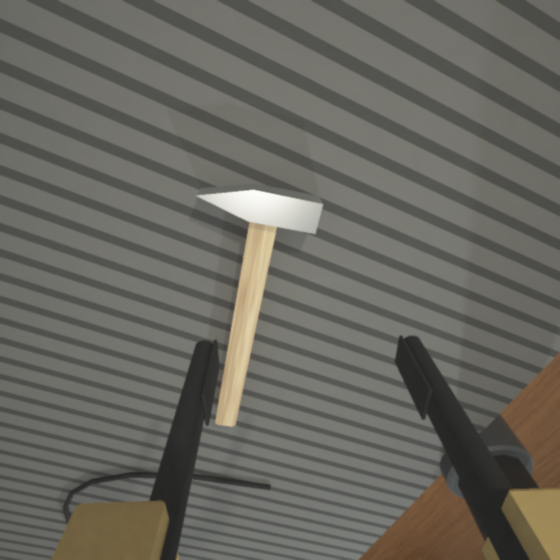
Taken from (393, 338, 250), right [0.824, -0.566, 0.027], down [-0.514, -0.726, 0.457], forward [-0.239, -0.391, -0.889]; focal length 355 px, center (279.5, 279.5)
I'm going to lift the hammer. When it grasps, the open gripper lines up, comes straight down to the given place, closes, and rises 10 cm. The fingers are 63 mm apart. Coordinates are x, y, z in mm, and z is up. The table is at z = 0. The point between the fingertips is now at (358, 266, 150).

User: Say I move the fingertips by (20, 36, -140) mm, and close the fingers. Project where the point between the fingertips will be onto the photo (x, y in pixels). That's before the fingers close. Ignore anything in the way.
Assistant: (282, 163)

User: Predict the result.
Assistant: The fingers miss it, and close on air.
